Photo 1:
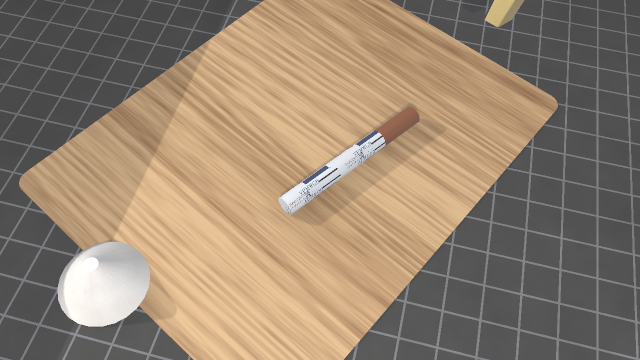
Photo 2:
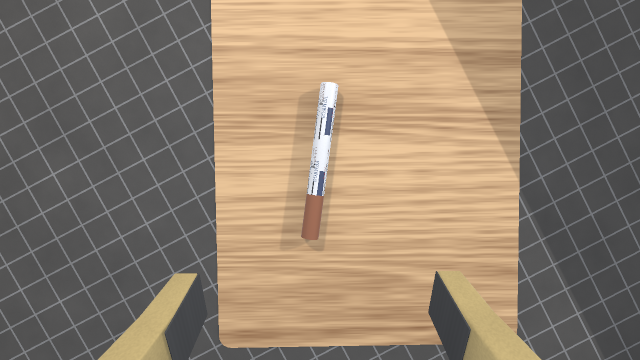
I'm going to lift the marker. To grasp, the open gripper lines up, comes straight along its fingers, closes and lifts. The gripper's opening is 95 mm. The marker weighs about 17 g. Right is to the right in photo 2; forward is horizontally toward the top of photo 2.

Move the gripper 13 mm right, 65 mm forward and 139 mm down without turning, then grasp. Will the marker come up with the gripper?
Yes

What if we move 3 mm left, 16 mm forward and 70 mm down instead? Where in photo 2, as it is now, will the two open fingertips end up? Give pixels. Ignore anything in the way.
(241, 224) and (385, 223)

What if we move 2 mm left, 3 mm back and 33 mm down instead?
(225, 273) and (403, 271)

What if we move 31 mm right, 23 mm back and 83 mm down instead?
(294, 275) and (427, 274)

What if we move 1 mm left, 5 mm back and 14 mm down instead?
(213, 291) and (417, 289)

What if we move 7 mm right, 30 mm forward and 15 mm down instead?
(231, 216) and (434, 214)

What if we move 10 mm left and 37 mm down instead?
(213, 265) and (387, 263)

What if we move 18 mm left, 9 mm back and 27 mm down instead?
(188, 288) and (374, 286)
